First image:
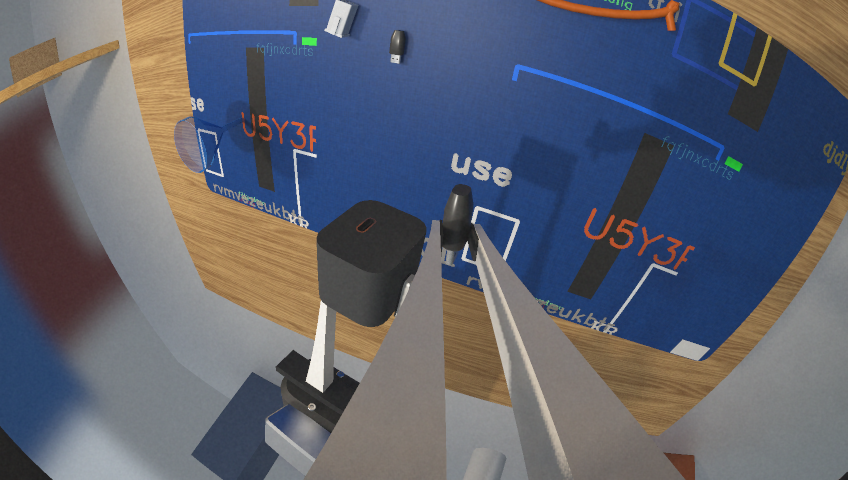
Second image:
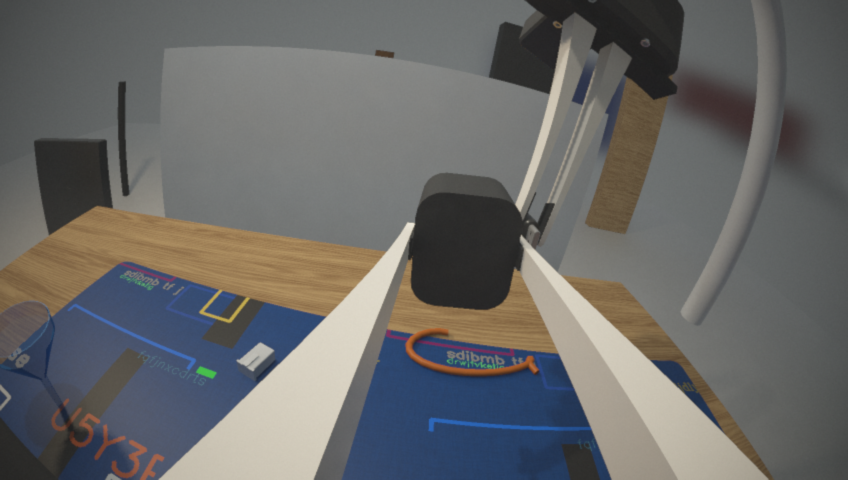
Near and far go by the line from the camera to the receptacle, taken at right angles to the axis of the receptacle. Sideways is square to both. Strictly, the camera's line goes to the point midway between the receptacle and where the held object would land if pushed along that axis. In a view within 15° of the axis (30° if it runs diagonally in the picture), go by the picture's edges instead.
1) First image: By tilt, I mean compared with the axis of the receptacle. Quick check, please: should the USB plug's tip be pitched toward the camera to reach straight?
No
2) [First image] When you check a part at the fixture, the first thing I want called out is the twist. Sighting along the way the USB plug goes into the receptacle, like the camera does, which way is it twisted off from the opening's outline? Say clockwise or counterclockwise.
counterclockwise
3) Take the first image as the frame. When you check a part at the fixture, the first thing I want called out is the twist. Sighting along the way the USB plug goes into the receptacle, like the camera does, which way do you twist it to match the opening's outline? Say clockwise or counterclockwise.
clockwise
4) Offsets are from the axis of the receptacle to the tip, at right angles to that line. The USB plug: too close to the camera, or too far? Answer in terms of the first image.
Too close
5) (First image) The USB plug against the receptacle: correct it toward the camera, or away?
away
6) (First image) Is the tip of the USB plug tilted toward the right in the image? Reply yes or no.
yes
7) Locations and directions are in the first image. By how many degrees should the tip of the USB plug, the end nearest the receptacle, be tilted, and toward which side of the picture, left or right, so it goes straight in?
6° to the left
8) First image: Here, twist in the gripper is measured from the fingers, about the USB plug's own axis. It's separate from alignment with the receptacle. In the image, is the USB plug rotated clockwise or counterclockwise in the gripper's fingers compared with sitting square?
clockwise
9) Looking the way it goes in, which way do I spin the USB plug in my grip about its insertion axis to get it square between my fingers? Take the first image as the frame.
Counterclockwise
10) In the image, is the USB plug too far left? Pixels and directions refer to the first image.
No
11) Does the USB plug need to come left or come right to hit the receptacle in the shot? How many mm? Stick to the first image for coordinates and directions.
Left, 31 mm
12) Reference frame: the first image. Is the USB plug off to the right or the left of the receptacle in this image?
The right
